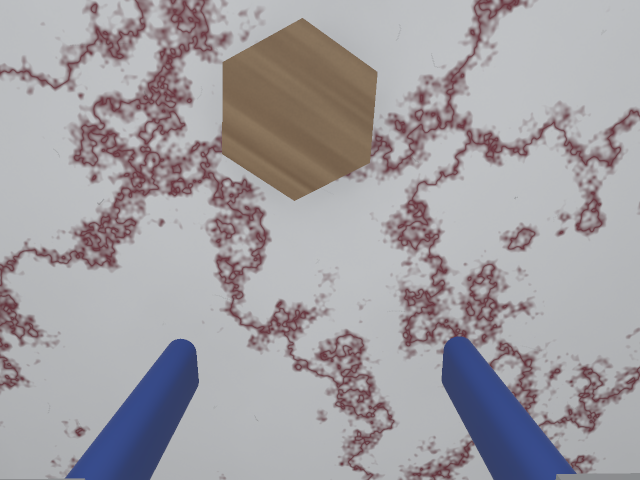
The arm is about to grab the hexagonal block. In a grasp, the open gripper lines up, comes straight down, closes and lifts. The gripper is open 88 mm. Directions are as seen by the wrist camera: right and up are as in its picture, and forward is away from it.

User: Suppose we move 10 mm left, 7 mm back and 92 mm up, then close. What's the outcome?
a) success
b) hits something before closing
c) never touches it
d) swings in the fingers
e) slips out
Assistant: a
